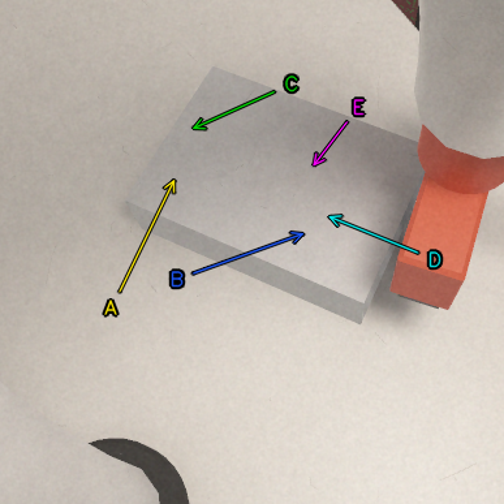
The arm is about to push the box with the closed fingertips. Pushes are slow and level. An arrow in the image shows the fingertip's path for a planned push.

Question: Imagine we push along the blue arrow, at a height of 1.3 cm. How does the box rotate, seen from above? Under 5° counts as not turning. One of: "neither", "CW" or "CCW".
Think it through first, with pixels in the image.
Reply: The push goes from [193, 273] to [302, 234].
In the image, it goes mostly right.
The center of mass is at [283, 189]. Projected to the push's height, it's at [284, 195].
The push's line passes below the center of mass.
Pushing right, below the center of mass, turns it counterclockwise.
Answer: CCW
